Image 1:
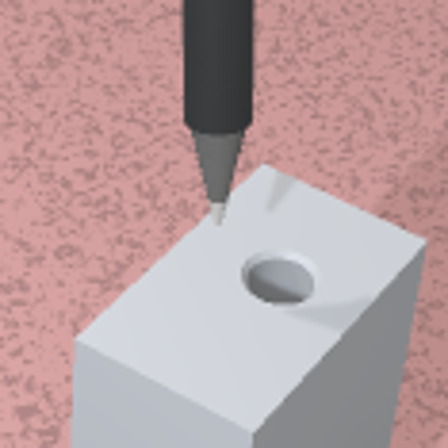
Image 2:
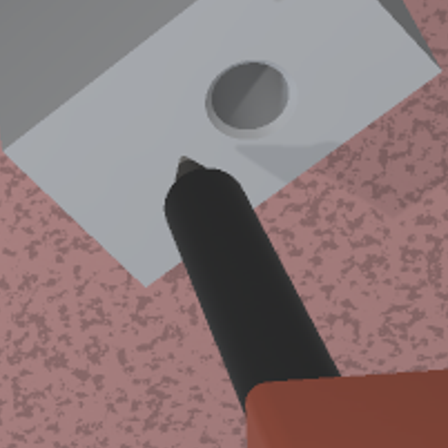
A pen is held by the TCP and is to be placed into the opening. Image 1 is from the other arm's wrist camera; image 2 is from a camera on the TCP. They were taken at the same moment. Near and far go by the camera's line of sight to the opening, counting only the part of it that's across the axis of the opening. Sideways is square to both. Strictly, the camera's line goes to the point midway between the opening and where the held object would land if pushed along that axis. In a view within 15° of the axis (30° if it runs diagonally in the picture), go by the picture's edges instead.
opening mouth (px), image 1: (281, 276)
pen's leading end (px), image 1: (217, 224)
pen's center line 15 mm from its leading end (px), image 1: (218, 106)
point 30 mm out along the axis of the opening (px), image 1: (306, 77)
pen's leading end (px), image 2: (183, 159)
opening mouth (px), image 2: (251, 100)
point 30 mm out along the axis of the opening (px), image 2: (313, 265)
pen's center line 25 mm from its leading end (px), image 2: (227, 253)
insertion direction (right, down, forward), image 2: [-0.02, -0.44, 0.90]
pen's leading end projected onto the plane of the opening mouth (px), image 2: (167, 107)
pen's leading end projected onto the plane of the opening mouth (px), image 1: (211, 289)

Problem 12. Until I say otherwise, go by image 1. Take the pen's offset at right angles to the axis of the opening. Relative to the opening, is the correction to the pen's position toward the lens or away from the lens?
Away from the lens

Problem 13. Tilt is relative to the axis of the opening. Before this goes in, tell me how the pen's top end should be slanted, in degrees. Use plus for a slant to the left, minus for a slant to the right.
-5°

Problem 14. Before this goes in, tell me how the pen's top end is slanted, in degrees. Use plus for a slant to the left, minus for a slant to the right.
+5°

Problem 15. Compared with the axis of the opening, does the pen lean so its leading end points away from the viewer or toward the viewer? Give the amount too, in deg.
toward, 12°
